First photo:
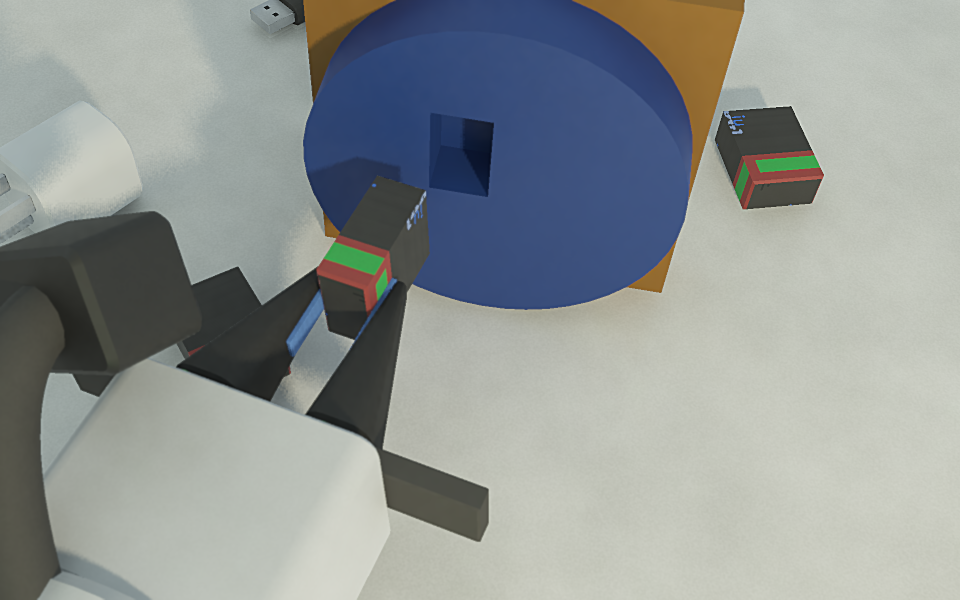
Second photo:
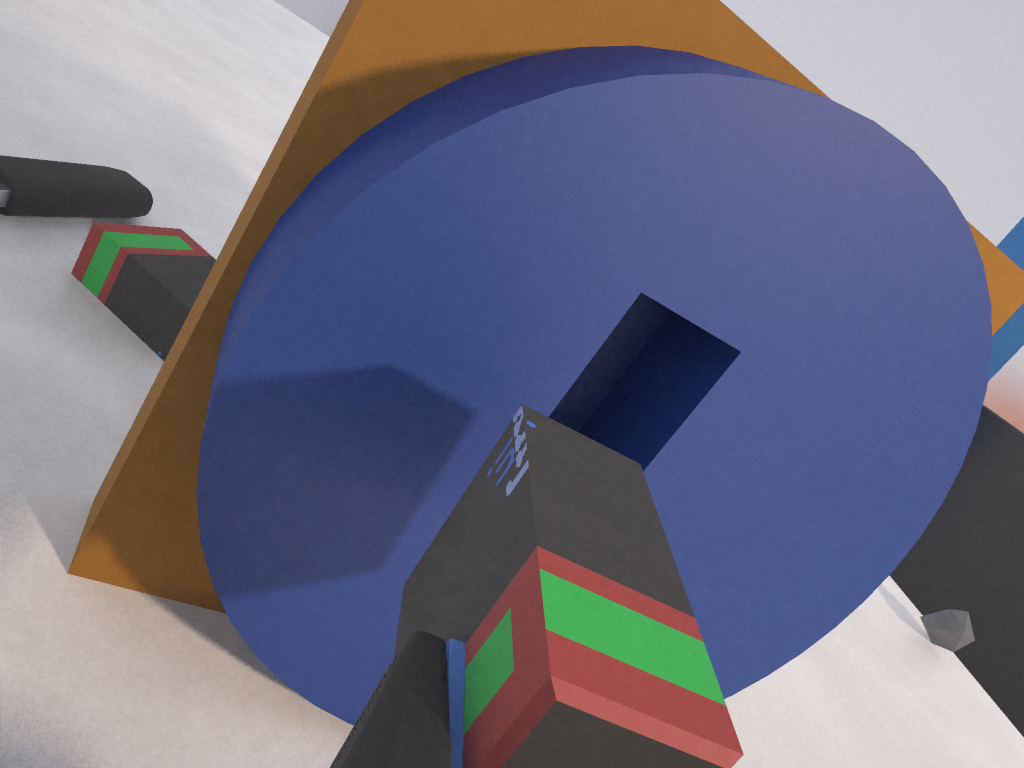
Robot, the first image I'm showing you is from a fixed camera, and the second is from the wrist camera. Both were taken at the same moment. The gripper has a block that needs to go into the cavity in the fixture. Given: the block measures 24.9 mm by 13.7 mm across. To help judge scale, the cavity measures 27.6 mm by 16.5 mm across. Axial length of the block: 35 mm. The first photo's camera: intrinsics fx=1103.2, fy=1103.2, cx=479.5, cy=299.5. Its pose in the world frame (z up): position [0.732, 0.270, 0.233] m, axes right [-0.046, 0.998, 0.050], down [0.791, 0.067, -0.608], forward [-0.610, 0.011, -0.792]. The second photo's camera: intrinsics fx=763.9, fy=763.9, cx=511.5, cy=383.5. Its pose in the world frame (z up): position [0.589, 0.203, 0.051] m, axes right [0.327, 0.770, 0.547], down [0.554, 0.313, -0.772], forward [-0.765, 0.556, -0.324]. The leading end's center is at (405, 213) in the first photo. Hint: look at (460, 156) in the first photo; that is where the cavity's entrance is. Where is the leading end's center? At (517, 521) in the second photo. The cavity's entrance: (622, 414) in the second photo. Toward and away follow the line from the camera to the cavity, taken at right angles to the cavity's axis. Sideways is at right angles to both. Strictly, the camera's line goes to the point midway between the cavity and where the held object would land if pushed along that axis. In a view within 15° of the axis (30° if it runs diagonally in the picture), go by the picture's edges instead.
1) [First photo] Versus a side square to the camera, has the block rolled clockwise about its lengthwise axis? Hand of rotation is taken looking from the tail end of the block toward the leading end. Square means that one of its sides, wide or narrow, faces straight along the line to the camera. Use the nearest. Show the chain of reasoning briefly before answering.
Across its leading end, its midline runs from (384, 207) to (426, 220)
Square to the camera, that would run from (385, 201) to (425, 225)
So it's rolled about 23° anticlockwise
=> No

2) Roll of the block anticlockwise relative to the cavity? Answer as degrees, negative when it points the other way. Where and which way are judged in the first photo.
3

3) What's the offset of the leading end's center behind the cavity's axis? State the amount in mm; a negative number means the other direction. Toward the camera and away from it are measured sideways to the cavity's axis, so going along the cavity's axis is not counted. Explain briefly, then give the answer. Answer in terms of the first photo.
The first photo: leading end at (405, 213), cavity at (460, 156)
The second photo: leading end at (517, 521), cavity at (622, 414)
Let g be the gap along the axis, d the offset away from the first photo's camera, and s the offset to the right in the first photo
s ≈ -9.8 mm
In the first photo it looks 18.3 mm out along the axis: 0.72 g + 0.7 d + 0.02 s = 18.3
In the second photo it looks -15.2 mm across the axis (right is positive): -0.96 d + 0.27 s = -15.2
Solving: g = 13.0 mm, d = 13.1 mm
=> 13.1

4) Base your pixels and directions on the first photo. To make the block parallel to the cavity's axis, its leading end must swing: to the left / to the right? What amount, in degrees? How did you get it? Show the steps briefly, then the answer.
Leading end at (405, 213)
30 mm back along its center line: (354, 296)
If it were straight, that would be at (379, 301)
The difference has a component of 25.4 px to the left
At about 4.03 px/mm, that's 25.4 / 4.03 = 6.3 mm
Its tail end leans asin(6.3 / 30) = 12° that way, so its leading end points to the right
=> Left, 12 degrees

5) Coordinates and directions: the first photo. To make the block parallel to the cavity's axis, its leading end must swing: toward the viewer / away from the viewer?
Away

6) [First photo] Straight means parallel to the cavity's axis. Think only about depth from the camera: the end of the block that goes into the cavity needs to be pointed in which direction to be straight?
Away from the camera

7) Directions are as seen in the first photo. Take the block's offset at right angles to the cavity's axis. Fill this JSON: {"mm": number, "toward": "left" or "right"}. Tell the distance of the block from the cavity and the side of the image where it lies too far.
{"mm": 9.8, "toward": "left"}

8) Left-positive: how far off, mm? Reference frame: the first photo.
9.8 mm

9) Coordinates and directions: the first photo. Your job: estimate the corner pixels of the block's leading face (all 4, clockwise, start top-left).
(381, 176), (424, 189), (428, 248), (387, 235)

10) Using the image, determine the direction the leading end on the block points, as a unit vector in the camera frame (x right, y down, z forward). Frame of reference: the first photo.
[0.38, -0.73, 0.56]

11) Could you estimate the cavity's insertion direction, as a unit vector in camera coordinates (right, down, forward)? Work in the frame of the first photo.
[0.17, -0.78, 0.61]

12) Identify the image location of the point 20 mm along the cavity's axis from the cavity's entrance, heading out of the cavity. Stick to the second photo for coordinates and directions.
(691, 523)

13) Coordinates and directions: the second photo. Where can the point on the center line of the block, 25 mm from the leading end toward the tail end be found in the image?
(531, 719)

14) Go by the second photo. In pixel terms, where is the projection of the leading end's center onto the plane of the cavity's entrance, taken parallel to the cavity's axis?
(492, 449)

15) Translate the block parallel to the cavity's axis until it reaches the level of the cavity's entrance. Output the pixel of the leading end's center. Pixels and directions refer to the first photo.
(415, 178)
